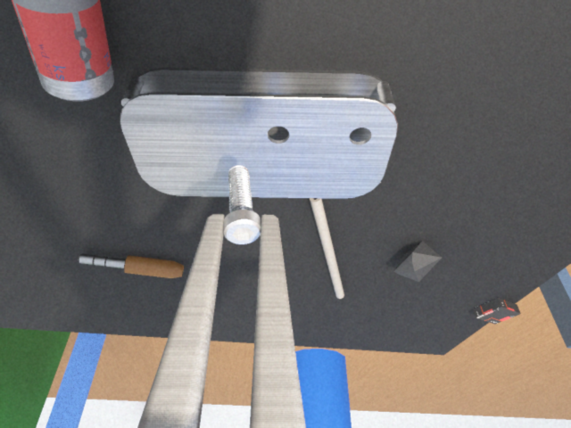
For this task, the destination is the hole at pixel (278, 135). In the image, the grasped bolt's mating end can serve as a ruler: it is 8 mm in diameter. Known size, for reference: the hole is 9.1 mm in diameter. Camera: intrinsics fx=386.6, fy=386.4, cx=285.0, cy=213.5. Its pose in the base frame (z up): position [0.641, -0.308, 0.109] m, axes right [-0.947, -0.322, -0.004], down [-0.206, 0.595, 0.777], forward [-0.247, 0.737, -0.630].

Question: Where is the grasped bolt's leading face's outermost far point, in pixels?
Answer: (238, 180)
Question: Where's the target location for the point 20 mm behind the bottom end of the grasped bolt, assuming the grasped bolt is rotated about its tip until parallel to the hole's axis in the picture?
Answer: (233, 213)
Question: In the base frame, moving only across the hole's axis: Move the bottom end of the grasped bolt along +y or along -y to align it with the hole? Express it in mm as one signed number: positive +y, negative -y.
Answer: -6.3
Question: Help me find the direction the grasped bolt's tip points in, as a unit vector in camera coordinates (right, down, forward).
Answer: [-0.13, -0.74, 0.66]
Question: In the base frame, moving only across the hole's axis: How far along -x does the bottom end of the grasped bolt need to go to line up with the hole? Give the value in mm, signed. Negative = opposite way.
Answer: 13.5
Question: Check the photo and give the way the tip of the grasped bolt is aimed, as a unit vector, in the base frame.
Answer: [0.11, 0.09, -0.99]
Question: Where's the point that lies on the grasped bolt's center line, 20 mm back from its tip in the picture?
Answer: (241, 211)
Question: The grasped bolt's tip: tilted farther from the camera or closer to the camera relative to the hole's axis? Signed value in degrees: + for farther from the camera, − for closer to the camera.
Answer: 4
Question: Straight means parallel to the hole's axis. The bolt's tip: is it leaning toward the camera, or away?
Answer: away
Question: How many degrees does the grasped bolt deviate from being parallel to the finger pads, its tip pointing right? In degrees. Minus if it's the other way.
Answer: -8
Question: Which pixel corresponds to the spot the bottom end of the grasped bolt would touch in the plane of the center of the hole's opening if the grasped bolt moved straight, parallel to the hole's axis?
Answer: (242, 138)
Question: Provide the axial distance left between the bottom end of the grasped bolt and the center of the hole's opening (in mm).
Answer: 20.2
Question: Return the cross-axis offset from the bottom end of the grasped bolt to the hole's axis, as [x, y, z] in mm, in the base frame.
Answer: [-13.5, -6.3, 0.0]
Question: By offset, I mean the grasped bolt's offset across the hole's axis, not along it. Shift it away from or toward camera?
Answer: Toward
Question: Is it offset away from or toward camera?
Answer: Away
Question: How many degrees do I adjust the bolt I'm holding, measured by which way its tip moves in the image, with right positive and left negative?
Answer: 7°
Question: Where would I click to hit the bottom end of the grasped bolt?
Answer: (238, 172)
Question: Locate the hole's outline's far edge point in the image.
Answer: (277, 143)
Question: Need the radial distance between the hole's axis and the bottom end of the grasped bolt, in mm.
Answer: 14.9
